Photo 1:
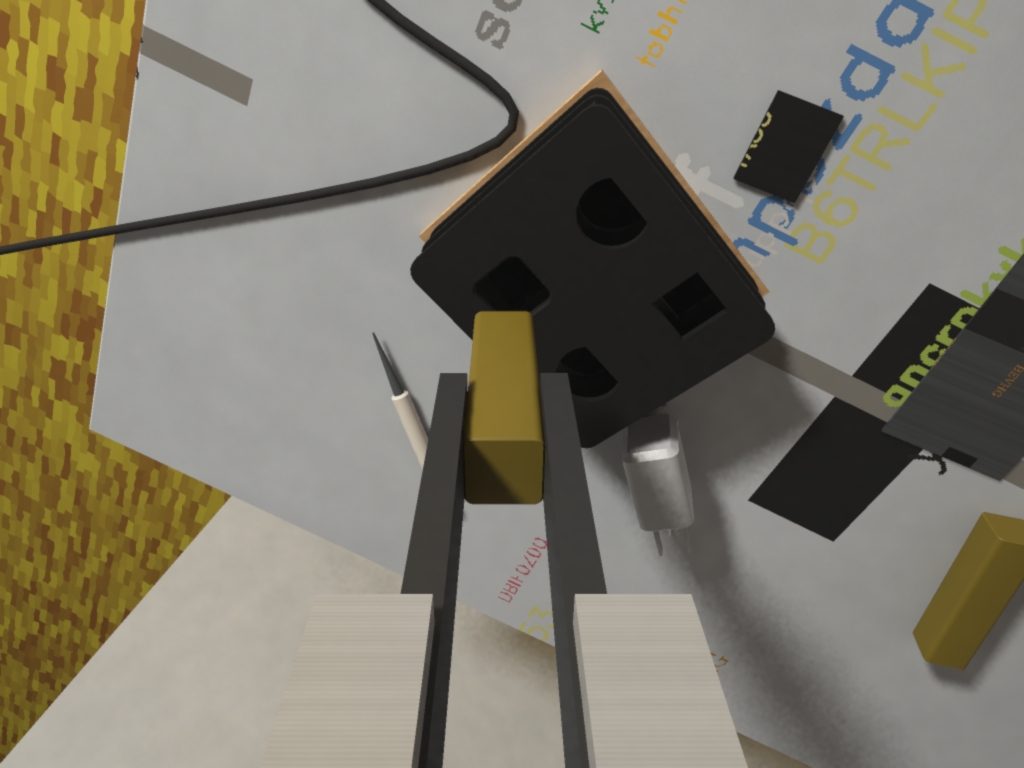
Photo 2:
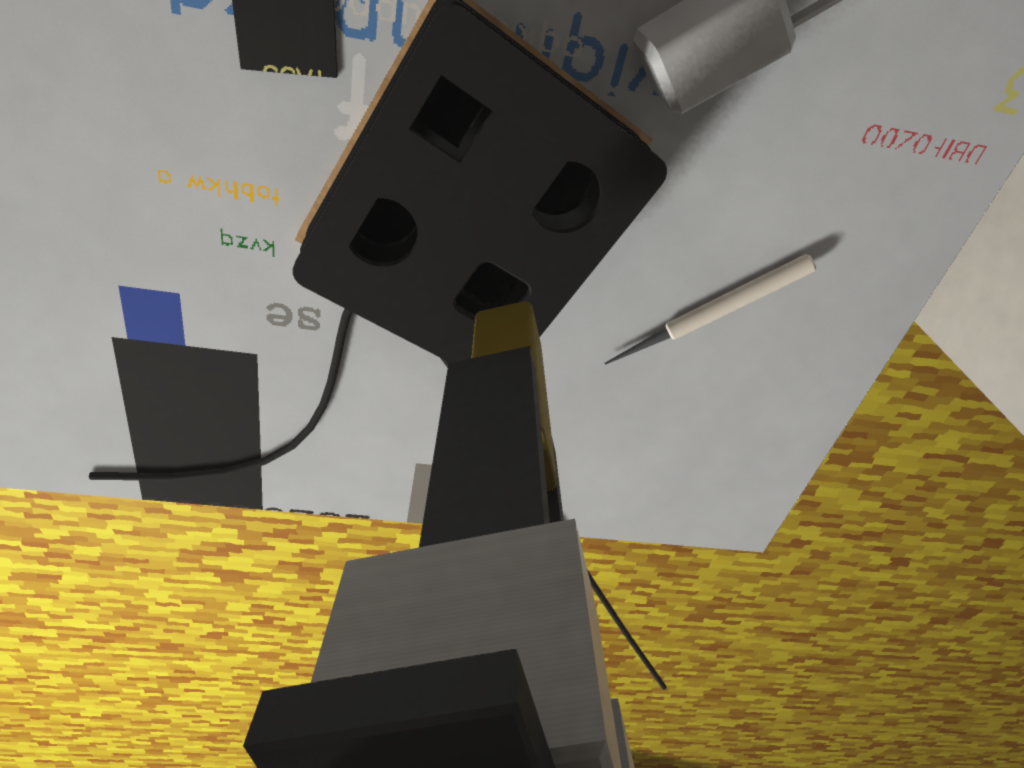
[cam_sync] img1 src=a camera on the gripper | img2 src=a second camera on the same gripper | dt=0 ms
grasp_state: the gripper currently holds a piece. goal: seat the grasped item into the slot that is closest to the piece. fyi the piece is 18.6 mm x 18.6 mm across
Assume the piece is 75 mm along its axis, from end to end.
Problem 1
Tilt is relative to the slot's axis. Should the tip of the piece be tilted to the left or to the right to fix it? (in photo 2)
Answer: The tip should be tilted to the left.

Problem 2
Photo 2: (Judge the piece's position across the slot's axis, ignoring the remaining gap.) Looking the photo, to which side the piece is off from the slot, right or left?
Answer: Right

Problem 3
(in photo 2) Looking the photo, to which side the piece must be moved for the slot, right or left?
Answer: Left

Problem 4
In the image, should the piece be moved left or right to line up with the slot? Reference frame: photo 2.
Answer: Left

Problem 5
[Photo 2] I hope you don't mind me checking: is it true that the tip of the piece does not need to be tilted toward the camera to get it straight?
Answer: No

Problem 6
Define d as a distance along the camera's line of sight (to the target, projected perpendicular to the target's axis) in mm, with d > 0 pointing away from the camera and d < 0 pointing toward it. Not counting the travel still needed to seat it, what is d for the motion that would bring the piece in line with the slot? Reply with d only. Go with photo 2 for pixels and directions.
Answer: 0.8

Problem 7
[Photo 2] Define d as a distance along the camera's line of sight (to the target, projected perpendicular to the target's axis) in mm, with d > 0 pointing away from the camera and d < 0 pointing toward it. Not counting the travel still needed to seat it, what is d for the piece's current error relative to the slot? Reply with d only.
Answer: -0.8
